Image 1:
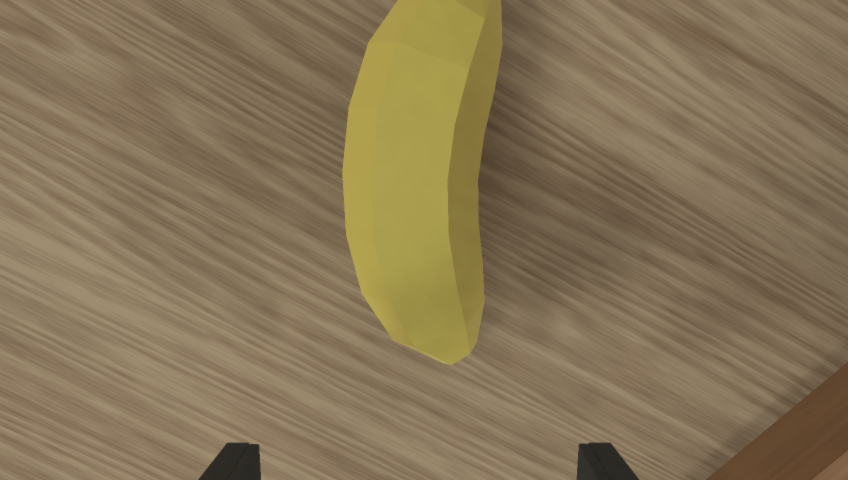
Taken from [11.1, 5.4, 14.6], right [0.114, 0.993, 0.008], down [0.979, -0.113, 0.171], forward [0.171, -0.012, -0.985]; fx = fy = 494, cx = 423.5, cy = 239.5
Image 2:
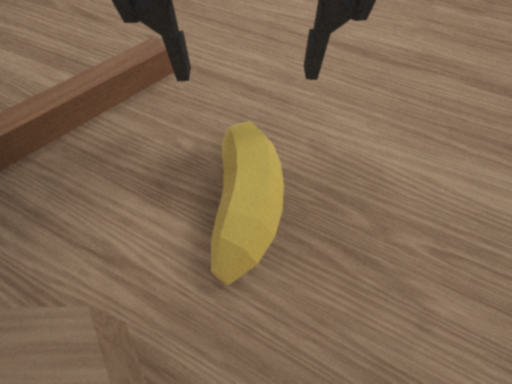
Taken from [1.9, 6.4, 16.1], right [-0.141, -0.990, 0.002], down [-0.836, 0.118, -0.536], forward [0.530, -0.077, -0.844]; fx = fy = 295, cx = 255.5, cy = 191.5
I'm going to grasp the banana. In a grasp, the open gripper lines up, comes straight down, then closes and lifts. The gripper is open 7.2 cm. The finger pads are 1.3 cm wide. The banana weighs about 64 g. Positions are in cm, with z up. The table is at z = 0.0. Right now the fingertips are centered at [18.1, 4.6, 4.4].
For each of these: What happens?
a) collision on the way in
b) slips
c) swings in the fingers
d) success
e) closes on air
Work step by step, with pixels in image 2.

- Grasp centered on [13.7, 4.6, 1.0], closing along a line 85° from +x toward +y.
Open fingertips: [200, 164] and [311, 159]
Their height above the table: 1.0 cm
Way in: clear.
The fingers overlap it by 2.0 cm from their tips.
Width at the pads: 3.5 cm
Once gripped, the pads press on it head-on.
Weight: about 64 g
Center of mass: [247, 186], 2.3 cm horizontally from the middle of where it's gripped
The pads can hold that.
Answer: d
